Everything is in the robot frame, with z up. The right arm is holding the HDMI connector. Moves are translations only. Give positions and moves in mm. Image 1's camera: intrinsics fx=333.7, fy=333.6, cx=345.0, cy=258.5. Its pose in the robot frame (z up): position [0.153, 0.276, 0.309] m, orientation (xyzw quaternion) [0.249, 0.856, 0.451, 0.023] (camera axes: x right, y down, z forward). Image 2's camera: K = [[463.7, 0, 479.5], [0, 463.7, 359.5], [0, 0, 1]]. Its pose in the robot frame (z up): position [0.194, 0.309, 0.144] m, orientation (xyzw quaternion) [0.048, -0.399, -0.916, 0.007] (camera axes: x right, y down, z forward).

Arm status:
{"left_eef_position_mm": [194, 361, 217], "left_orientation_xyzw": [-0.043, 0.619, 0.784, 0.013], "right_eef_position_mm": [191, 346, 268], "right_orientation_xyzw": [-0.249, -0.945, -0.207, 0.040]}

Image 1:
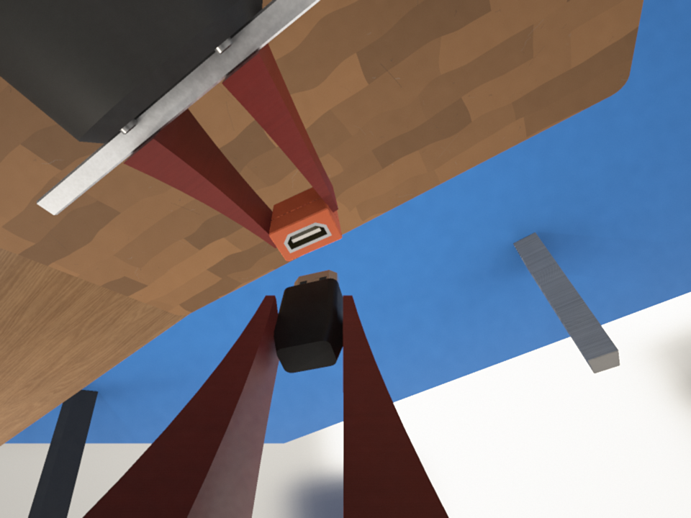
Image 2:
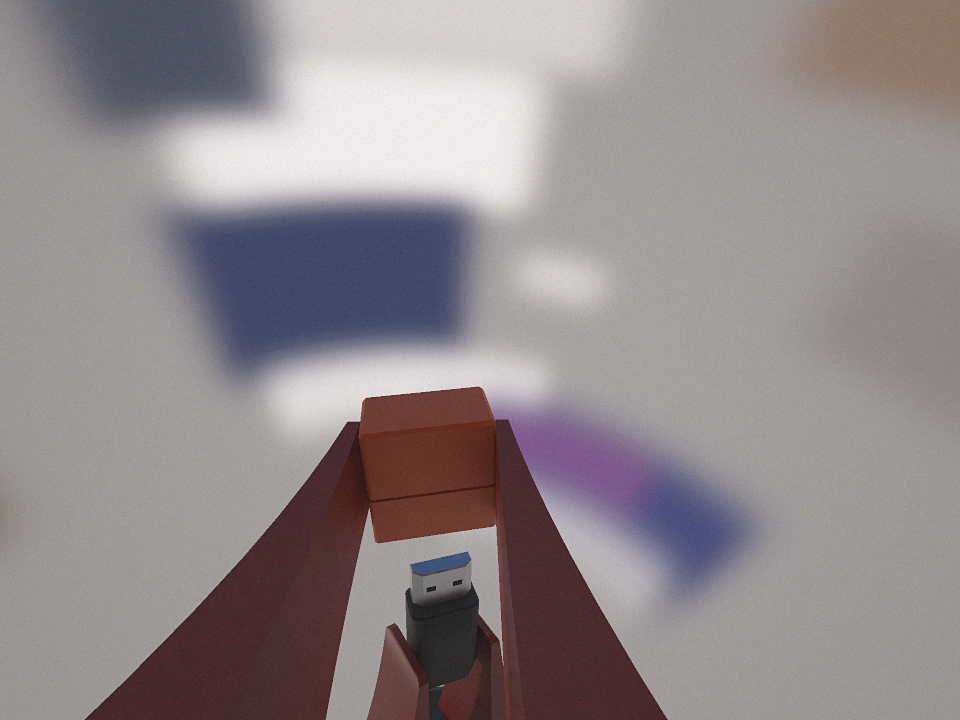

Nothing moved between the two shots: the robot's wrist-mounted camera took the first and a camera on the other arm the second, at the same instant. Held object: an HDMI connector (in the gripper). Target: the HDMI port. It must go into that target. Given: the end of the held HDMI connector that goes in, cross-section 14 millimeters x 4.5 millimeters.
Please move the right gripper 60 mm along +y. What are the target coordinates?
[191, 406, 268]

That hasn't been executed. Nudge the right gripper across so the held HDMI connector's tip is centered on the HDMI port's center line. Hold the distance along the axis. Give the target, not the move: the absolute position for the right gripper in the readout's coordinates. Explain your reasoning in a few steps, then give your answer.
Now at [191, 346, 268]
Move by [1, -4, -1]
x: 191 + 1 = 192
y: 346 - 4 = 342
z: 268 - 1 = 267
Final answer: [192, 342, 267]

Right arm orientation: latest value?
[-0.249, -0.945, -0.207, 0.040]
